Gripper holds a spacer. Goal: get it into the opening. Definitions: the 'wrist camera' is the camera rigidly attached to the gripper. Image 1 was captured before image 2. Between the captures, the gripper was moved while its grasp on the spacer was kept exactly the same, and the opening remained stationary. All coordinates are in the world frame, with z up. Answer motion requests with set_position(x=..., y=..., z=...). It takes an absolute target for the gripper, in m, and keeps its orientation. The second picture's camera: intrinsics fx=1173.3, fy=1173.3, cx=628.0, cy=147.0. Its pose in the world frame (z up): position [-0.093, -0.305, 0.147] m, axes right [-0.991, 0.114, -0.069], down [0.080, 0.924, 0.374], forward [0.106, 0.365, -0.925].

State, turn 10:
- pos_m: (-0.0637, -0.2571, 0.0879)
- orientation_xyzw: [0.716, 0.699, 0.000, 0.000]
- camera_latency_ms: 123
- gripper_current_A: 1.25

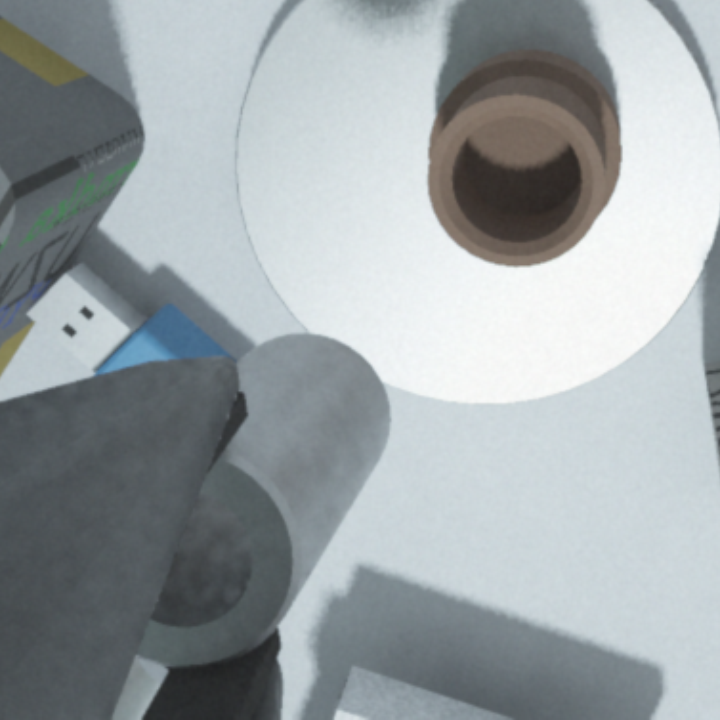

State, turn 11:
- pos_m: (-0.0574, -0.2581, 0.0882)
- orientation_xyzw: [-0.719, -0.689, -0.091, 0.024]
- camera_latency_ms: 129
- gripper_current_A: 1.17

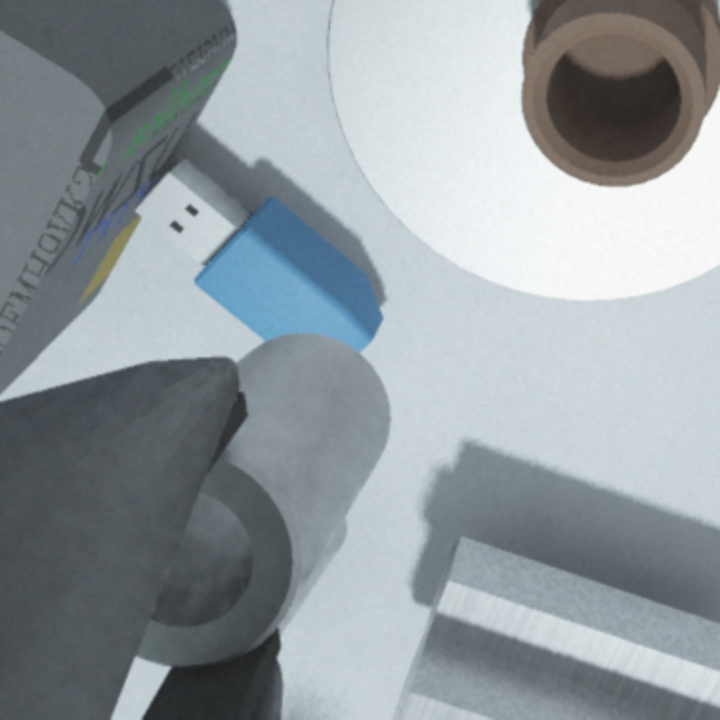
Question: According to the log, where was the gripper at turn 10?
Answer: (-0.0637, -0.2571, 0.0879)
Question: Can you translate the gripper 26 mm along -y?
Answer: set_position(x=-0.0574, y=-0.2841, z=0.0882)
